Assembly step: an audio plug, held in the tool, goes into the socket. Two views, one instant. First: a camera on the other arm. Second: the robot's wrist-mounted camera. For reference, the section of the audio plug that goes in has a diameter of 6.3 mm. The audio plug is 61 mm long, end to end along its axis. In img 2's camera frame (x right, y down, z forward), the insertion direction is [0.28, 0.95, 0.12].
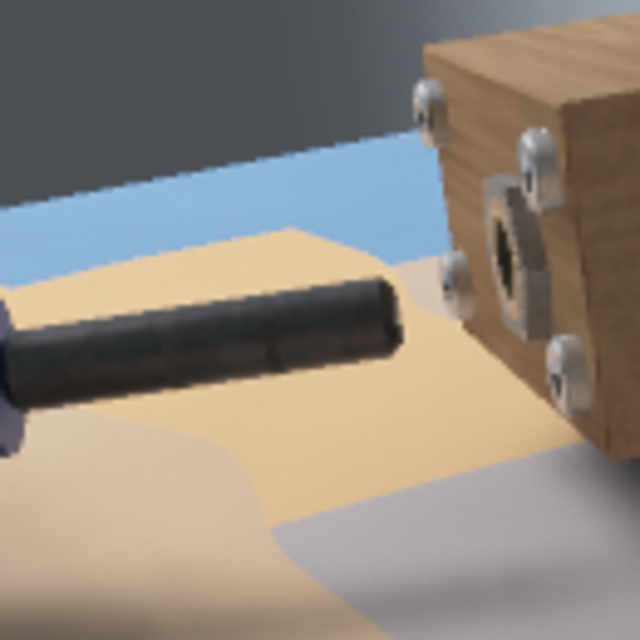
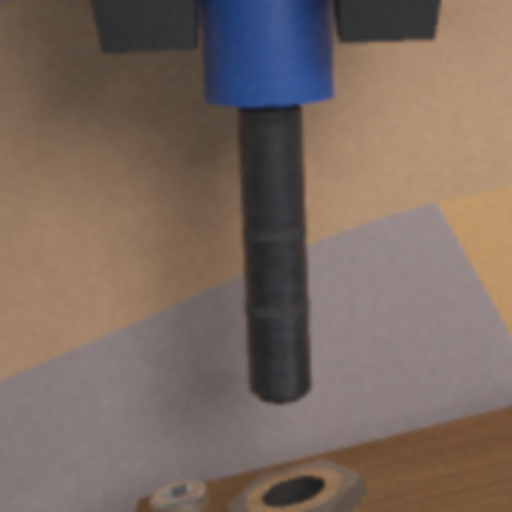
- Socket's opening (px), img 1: (505, 258)
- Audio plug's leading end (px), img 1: (398, 315)
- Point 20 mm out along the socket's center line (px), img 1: (245, 307)
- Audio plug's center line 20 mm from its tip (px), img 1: (137, 354)
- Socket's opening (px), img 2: (293, 491)
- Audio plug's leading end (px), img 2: (280, 396)
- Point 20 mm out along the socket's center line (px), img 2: (237, 301)
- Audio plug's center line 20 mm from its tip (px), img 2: (273, 200)
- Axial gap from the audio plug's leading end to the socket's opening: 8.6 mm
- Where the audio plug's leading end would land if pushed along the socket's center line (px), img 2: (303, 476)
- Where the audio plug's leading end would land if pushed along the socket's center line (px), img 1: (507, 294)
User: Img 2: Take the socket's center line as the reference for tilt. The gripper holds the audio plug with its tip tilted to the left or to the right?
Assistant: The tip is tilted to the left.
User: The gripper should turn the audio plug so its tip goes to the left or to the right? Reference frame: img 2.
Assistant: So the tip goes to the right.
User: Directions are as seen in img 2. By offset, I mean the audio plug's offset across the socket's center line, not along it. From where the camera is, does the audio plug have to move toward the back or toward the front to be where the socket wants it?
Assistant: front
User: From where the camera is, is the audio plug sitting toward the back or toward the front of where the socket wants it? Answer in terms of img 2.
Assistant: back
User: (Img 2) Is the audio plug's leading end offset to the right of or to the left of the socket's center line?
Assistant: Right
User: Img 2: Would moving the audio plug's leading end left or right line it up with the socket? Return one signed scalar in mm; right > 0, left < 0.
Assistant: -1.4
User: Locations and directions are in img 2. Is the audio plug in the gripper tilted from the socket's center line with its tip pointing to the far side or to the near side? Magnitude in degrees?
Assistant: 1° to the far side
